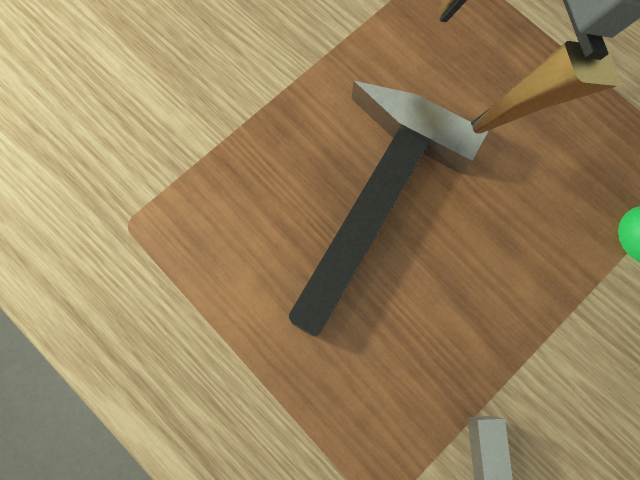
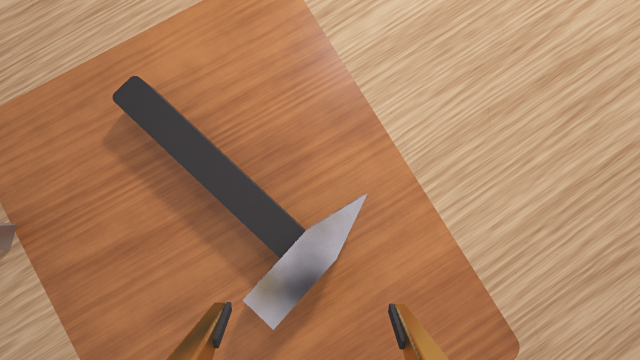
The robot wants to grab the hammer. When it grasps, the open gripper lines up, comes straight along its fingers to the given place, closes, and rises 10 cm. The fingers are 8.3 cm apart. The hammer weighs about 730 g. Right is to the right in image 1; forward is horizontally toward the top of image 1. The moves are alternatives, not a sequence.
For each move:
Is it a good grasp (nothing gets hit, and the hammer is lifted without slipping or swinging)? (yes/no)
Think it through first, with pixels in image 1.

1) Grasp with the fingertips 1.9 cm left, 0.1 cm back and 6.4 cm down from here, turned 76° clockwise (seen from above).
Open fingertips: (371, 134) and (459, 96)
Their height above the table: 2.3 cm
Way in: clear.
The fingers overlap it by 0.9 cm from their tips.
Width at the pads: 4.0 cm
Once gripped, the pads press on it about 25° from head-on.
Weight: about 730 g
Center of mass: (419, 136)
That's more twist than the pads can resist.
Answer: no

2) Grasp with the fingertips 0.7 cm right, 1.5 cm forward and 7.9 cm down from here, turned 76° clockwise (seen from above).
Open fingertips: (399, 125) and (483, 88)
Their height above the table: 0.9 cm
Way in: a finger hits the hammer at (410, 127).
Answer: no
